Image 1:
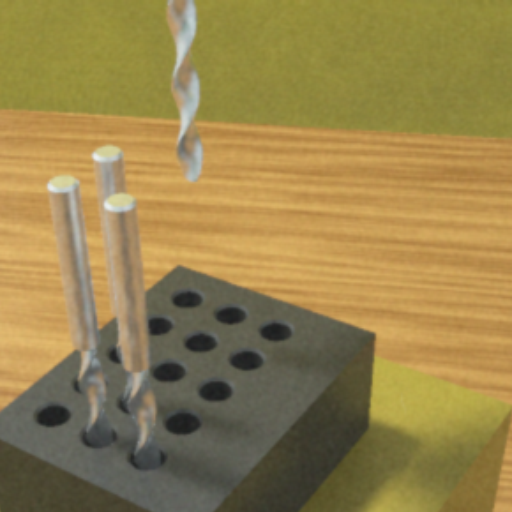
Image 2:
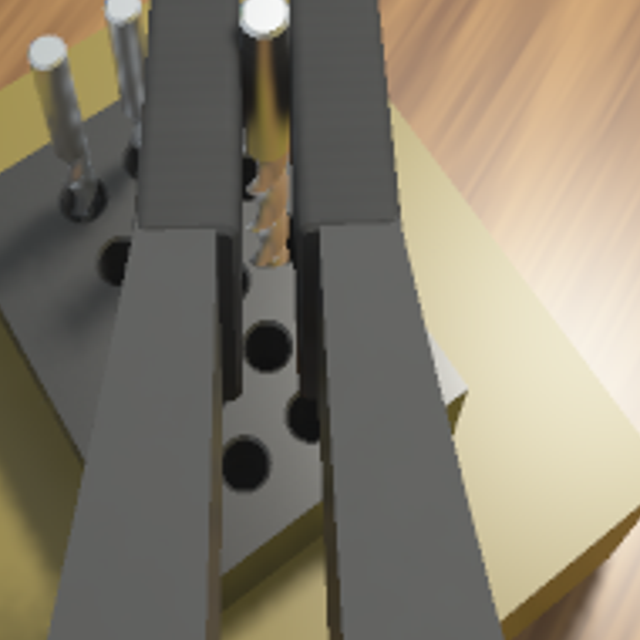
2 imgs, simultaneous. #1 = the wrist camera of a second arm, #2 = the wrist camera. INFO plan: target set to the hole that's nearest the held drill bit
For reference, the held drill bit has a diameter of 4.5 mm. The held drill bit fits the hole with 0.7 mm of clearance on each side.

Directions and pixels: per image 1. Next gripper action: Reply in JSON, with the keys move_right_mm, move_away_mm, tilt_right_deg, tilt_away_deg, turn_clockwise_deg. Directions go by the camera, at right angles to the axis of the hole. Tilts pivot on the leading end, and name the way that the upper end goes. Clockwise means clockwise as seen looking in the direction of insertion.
{"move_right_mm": 0.2, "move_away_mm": -0.3, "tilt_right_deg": 0, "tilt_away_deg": 0, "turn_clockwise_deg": 0}
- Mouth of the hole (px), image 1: [201, 341]
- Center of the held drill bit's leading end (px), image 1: [190, 175]
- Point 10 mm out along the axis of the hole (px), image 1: [198, 297]
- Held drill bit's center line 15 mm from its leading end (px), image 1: [185, 90]
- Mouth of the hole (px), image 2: [267, 346]
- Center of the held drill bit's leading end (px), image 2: [268, 259]
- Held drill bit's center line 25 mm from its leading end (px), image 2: [267, 179]
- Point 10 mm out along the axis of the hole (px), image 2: [266, 323]
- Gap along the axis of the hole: 0.034 m
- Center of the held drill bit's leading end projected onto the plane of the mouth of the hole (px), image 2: [270, 345]
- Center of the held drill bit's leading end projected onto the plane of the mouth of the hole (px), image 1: [199, 340]
